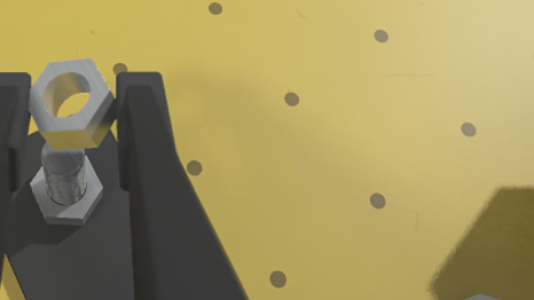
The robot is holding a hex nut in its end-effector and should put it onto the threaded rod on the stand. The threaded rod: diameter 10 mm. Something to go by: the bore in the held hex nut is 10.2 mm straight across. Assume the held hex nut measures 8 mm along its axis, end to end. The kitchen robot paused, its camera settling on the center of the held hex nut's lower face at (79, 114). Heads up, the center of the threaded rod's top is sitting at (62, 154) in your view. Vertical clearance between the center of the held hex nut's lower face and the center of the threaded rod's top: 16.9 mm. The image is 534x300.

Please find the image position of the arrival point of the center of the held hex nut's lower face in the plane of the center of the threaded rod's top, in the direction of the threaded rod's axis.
(81, 139)
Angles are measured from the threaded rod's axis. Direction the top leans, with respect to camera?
Away from the camera.
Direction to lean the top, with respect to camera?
Toward the camera.
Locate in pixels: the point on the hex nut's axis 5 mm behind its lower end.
(71, 102)
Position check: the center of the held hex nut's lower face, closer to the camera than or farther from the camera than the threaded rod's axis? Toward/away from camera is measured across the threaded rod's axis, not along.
Farther
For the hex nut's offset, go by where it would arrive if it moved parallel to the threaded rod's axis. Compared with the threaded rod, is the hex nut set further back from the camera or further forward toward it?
Further back
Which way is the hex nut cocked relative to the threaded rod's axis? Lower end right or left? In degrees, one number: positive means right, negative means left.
17
